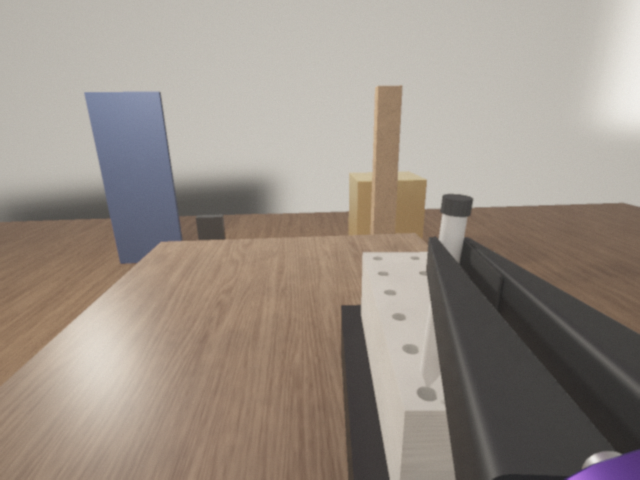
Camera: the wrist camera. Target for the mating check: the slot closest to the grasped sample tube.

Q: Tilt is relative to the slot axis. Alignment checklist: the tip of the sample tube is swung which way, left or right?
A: left

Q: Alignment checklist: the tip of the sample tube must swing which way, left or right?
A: right

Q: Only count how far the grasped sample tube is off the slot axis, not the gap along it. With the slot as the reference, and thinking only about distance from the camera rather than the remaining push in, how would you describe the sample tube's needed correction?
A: Closer to the camera

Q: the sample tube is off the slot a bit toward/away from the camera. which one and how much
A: away, 1.2 mm
